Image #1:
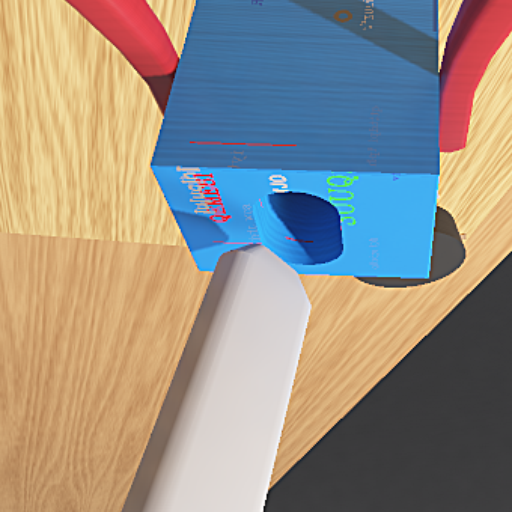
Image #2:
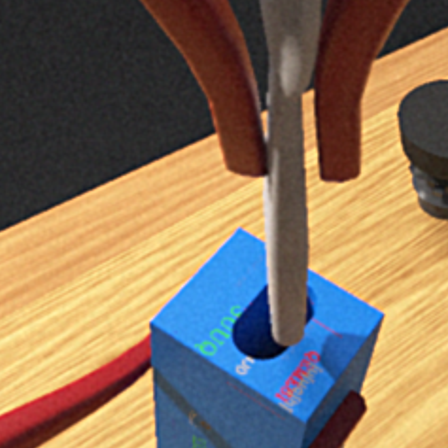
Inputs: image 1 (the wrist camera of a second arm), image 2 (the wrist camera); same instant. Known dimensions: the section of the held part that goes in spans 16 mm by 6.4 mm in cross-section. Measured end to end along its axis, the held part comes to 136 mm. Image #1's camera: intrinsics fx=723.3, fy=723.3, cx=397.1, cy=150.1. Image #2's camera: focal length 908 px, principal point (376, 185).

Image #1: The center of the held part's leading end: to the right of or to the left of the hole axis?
left

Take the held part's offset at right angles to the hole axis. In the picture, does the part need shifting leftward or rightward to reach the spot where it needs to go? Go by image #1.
It needs shifting rightward.

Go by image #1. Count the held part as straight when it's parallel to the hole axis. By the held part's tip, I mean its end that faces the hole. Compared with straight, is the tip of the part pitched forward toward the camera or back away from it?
The tip is pitched back away from the camera.

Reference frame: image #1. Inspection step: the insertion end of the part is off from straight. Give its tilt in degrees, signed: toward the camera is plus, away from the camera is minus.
-13.7°

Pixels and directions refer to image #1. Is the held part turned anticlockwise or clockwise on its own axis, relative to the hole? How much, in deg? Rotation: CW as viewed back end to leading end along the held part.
anticlockwise, 40.8°

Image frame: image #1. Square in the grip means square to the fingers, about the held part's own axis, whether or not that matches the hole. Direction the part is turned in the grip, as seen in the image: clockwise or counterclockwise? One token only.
counterclockwise

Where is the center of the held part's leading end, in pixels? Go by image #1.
(271, 264)

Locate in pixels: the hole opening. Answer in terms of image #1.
(299, 231)

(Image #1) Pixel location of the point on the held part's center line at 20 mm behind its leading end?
(234, 385)

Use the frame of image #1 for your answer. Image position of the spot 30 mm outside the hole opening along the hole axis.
(274, 436)

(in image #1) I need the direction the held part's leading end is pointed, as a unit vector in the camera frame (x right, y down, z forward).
[0.10, -0.63, 0.77]

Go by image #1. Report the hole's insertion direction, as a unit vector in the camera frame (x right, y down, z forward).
[0.03, -0.81, 0.59]

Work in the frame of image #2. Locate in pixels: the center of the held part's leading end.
(286, 313)

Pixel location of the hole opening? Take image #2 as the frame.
(275, 317)

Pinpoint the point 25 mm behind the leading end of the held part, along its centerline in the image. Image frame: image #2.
(286, 271)

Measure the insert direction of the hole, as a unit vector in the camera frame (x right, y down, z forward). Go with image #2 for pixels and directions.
[-0.16, 0.64, 0.75]

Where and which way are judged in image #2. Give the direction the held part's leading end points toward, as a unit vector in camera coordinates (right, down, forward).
[-0.09, 0.44, 0.90]

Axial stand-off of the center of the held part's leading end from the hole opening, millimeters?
6 mm

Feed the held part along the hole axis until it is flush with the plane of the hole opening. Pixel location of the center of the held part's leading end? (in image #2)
(283, 330)

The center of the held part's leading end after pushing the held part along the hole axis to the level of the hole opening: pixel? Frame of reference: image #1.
(277, 225)
